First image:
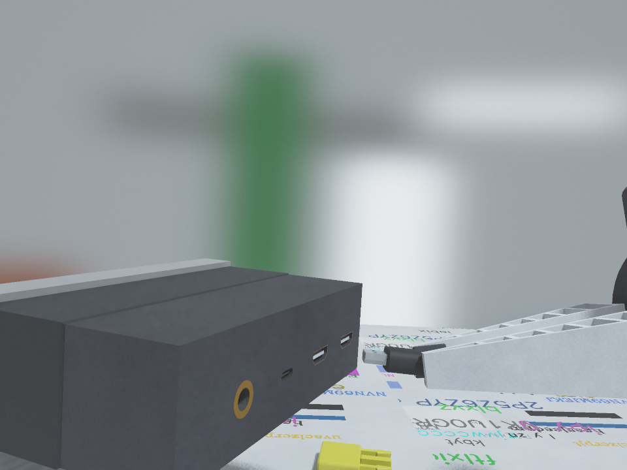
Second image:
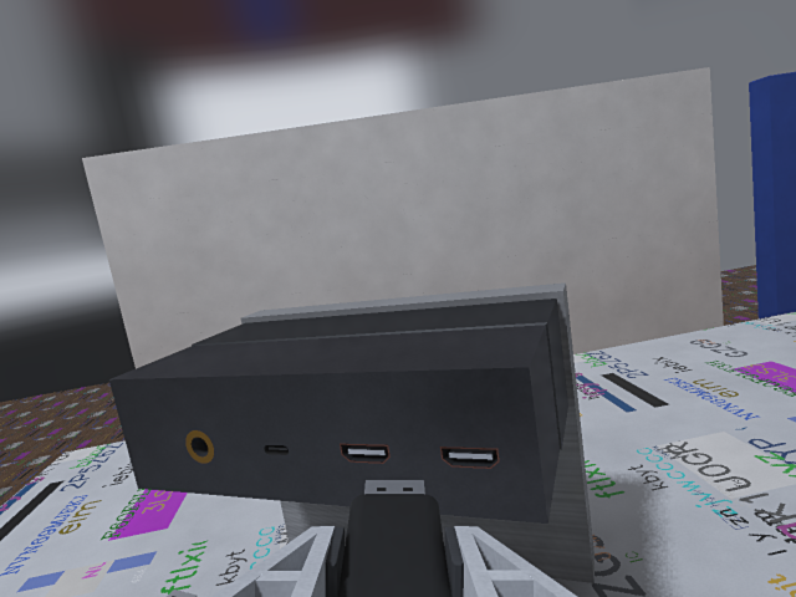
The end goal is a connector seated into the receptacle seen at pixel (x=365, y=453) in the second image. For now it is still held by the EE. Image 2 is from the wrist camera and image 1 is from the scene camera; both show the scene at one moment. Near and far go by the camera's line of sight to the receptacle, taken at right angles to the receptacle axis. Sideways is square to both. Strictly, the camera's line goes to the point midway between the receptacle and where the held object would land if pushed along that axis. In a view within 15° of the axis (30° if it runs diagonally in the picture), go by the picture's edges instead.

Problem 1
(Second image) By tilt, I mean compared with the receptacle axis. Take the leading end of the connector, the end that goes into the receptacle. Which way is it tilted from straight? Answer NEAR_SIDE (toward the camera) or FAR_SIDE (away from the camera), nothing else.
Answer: FAR_SIDE
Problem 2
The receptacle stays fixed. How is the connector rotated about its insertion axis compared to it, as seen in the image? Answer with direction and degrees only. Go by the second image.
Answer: clockwise 9.7 degrees
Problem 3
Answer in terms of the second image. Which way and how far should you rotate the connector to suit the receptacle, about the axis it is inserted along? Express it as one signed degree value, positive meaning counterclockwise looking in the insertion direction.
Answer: +9.7°
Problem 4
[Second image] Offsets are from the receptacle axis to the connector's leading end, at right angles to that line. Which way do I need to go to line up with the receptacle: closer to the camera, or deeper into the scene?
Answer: Deeper into the scene.
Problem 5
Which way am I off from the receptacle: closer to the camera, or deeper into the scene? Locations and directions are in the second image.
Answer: Closer to the camera.
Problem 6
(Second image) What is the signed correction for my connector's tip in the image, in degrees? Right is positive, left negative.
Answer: 17.4°
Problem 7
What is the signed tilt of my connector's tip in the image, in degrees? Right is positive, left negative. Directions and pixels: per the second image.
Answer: -17.4°
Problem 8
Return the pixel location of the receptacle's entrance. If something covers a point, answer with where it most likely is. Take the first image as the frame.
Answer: [320, 355]
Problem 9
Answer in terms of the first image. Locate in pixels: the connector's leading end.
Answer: [363, 356]
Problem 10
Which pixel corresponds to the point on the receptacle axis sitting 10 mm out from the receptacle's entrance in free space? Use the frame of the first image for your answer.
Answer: [343, 359]
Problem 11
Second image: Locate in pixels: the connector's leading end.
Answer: [394, 487]
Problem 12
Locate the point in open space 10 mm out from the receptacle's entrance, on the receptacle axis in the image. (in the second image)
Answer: [348, 472]
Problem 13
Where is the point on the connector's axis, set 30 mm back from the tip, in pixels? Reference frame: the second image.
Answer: [394, 580]
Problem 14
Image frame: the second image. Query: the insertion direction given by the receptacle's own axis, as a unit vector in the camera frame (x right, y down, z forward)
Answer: [0.36, -0.21, 0.91]
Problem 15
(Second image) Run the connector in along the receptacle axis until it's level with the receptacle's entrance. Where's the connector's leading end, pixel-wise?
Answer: [413, 460]
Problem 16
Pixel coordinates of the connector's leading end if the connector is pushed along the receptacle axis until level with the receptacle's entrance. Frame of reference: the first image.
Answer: [333, 350]
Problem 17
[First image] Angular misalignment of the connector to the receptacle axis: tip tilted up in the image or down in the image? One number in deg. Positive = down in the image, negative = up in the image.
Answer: 3.4
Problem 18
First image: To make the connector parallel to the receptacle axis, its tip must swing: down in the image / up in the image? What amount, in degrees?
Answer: Up, 3.4°
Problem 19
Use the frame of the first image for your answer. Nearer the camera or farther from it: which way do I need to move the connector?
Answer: Nearer the camera.
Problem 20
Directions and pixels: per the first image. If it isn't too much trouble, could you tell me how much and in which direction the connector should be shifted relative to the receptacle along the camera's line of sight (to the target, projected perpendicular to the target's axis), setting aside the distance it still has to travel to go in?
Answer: 13.9 mm toward the camera
